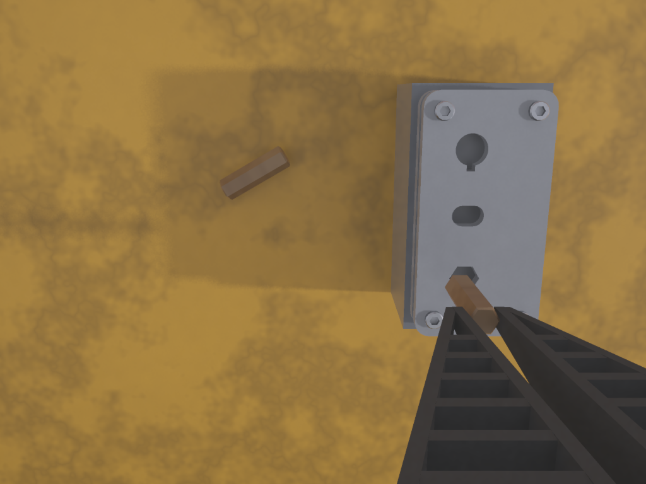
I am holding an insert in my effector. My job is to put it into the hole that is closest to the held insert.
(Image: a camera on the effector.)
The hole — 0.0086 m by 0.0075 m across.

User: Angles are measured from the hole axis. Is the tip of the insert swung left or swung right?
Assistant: It's swung left.
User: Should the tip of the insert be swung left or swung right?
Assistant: It should be swung right.
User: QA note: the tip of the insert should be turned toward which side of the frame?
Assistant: Right
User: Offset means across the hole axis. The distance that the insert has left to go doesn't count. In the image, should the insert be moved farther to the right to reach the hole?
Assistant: Yes
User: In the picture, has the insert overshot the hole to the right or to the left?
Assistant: It has overshot to the left.
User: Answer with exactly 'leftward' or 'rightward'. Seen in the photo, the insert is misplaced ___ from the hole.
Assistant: leftward
